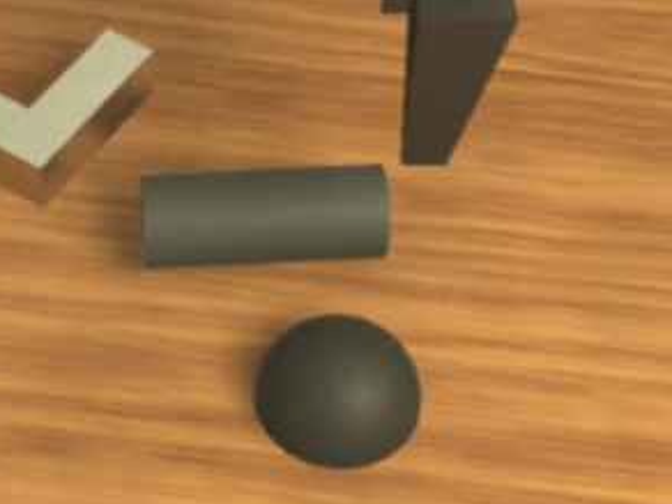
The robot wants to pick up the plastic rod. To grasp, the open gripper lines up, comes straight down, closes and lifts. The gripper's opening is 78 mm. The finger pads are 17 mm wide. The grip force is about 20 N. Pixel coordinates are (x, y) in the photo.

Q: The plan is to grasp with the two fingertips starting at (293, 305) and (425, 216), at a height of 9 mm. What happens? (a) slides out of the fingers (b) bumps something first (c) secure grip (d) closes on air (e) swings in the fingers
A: a
